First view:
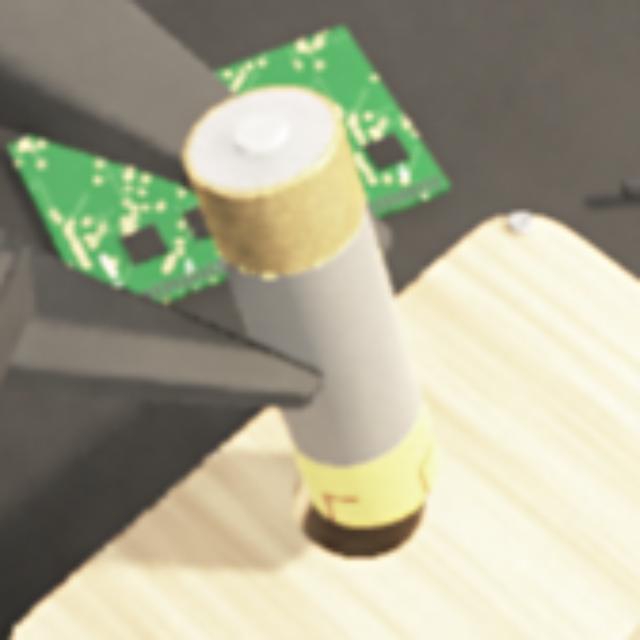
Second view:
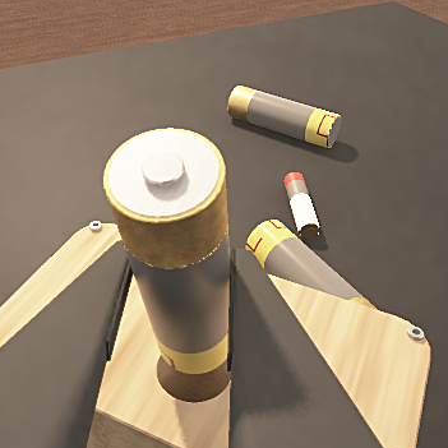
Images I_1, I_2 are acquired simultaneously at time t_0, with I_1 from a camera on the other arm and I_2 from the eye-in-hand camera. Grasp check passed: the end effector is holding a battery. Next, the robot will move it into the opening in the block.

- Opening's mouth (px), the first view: (360, 499)
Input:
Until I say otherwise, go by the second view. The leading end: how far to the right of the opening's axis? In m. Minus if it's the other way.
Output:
0.0004
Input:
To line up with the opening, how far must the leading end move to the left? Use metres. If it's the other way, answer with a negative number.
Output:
0.0004
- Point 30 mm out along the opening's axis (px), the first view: (362, 402)
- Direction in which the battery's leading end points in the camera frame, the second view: [0.08, 0.58, 0.81]
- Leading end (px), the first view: (374, 471)
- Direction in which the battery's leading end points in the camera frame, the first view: [0.19, 0.72, 0.66]
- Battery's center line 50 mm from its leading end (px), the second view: (176, 235)
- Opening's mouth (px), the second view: (194, 368)
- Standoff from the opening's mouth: 0.0111 m
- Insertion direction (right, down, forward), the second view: [-0.01, 0.78, 0.63]
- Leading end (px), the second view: (195, 337)
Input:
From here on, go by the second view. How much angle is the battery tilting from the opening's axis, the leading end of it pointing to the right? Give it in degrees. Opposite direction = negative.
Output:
5
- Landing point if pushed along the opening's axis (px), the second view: (195, 362)
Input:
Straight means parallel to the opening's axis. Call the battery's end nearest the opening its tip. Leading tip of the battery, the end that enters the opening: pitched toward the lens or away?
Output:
Away
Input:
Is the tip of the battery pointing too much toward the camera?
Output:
No
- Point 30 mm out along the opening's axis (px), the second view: (195, 295)
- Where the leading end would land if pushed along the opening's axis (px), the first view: (372, 505)
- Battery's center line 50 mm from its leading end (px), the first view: (297, 246)
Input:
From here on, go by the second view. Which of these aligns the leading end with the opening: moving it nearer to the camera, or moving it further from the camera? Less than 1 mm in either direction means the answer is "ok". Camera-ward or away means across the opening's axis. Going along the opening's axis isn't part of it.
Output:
Nearer
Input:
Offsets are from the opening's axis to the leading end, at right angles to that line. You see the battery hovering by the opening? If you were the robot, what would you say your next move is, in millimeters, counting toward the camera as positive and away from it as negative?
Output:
+2.3 mm
